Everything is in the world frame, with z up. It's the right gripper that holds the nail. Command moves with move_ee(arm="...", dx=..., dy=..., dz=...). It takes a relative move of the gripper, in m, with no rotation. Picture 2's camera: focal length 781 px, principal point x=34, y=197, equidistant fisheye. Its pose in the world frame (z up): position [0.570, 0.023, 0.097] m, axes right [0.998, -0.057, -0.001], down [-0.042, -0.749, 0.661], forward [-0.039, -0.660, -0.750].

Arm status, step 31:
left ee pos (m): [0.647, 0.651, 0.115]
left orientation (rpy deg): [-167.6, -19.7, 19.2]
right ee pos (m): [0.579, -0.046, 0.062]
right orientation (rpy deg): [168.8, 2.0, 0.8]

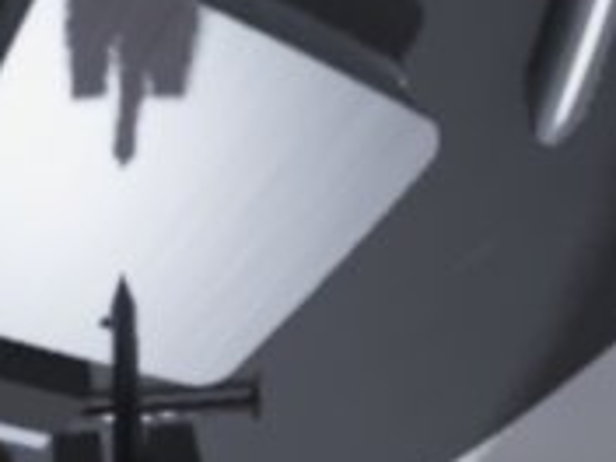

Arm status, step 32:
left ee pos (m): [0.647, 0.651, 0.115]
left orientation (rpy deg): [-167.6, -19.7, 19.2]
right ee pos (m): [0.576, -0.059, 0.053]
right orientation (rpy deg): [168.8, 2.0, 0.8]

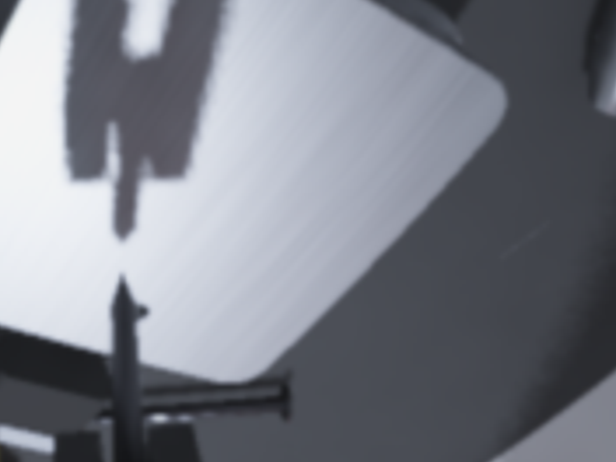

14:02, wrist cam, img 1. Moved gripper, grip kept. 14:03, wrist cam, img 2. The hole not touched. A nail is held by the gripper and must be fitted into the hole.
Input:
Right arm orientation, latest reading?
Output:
[168.8, 2.0, 0.8]
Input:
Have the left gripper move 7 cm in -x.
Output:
move_ee(arm="left", dx=-0.070, dy=0.000, dz=0.000)
